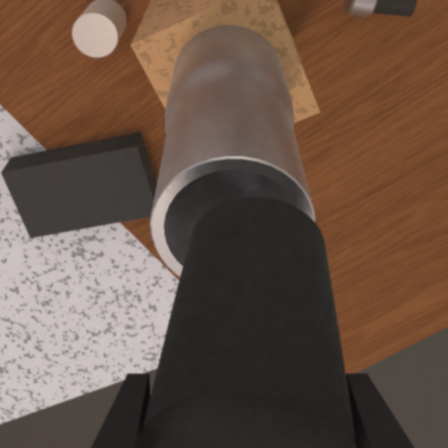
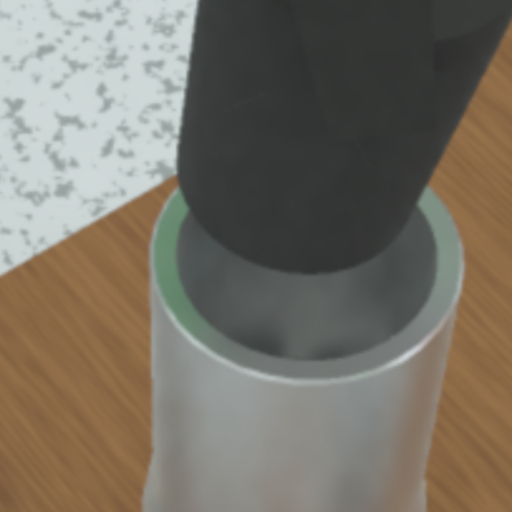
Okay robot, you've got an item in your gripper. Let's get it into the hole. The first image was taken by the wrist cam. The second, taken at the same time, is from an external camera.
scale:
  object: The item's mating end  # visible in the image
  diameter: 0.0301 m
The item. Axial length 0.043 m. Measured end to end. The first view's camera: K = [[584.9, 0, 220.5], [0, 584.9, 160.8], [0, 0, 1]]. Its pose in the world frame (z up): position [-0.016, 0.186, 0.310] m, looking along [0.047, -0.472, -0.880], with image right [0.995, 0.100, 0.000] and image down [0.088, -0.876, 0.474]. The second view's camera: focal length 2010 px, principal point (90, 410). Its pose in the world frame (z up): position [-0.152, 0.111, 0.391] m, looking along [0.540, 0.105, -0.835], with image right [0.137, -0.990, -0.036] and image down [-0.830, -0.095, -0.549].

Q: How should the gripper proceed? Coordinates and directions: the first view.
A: Tilt the item's tail end 5° to the right and 7° nearer to the camera, pivoting on its leading end. Shift the item 5 mm to the left and 1 mm further from the camera. Then push it straight in.
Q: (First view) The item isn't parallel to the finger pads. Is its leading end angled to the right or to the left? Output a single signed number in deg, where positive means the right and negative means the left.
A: +5
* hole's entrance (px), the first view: (232, 229)
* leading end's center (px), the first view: (256, 249)
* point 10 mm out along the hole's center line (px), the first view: (233, 257)
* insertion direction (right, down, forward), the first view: [0.00, -0.47, 0.88]
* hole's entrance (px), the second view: (306, 253)
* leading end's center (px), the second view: (296, 171)
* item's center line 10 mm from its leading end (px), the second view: (313, 118)
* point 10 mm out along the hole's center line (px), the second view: (311, 199)
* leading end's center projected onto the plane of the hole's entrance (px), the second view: (292, 221)
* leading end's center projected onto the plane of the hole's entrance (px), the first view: (254, 224)
